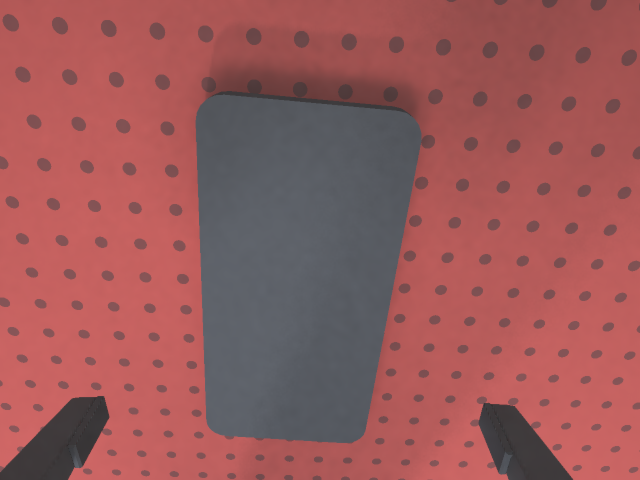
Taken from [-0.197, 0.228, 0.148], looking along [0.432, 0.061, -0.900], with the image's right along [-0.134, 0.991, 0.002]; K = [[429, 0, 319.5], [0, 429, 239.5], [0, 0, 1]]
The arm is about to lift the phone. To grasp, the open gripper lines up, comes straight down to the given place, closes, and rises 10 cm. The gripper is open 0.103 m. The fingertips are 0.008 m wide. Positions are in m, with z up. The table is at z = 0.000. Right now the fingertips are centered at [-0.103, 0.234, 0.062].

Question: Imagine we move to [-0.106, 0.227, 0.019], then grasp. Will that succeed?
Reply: No

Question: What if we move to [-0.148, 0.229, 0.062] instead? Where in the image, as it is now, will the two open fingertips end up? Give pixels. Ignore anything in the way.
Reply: [69, 261] and [516, 271]

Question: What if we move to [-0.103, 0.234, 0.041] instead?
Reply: [136, 354] and [458, 361]
